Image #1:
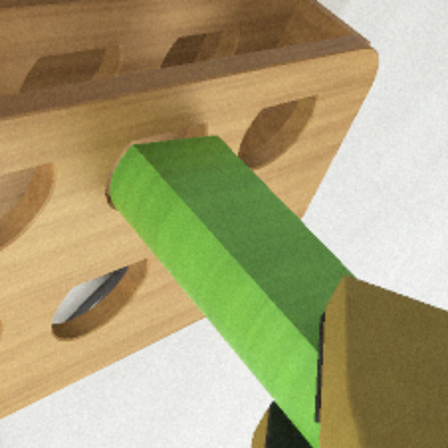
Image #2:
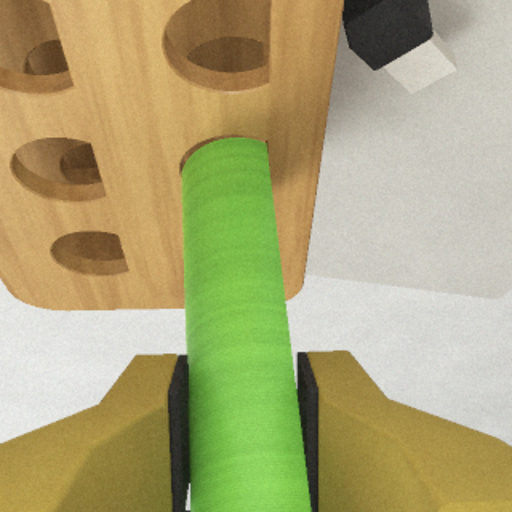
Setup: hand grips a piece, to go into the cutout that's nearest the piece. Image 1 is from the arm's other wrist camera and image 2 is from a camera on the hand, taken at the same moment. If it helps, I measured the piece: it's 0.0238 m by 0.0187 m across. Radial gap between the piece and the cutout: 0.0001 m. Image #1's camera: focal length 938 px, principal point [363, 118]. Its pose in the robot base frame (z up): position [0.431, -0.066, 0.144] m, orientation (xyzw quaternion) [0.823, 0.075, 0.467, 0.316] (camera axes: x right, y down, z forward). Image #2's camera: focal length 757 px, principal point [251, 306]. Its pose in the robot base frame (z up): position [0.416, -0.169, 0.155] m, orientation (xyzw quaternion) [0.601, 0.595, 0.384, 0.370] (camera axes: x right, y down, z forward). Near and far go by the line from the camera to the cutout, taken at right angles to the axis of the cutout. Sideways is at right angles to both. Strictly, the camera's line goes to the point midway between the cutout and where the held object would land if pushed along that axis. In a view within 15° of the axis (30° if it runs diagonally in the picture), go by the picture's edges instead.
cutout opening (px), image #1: [158, 161]
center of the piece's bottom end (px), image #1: [166, 168]
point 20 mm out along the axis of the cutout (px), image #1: [228, 226]
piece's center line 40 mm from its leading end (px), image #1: [292, 308]
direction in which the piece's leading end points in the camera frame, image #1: [-0.64, -0.57, 0.51]
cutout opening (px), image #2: [234, 170]
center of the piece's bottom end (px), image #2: [235, 178]
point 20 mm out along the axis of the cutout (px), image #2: [236, 248]
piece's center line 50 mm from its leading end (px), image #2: [252, 374]
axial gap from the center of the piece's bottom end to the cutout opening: 2.2 mm
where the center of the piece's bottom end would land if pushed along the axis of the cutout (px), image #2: [235, 170]
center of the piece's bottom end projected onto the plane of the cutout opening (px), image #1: [158, 161]
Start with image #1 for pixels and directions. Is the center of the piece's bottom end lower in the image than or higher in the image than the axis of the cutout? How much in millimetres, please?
0.0 mm
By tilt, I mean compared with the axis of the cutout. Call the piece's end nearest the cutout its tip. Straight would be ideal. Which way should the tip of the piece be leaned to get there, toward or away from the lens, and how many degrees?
Toward the lens, 9°
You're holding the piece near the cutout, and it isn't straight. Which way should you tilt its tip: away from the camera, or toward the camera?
toward
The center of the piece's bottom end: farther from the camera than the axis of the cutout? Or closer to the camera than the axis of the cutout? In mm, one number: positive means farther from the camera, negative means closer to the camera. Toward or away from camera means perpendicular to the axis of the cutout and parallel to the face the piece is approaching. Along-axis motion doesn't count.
-0.1
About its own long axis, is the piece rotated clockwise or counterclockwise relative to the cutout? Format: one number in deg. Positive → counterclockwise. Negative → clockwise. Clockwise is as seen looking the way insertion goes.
0
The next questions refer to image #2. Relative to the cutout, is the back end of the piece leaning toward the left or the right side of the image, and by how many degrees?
Toward the right side, 3 degrees
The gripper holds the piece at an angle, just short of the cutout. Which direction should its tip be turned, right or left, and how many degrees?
Right, 3 degrees
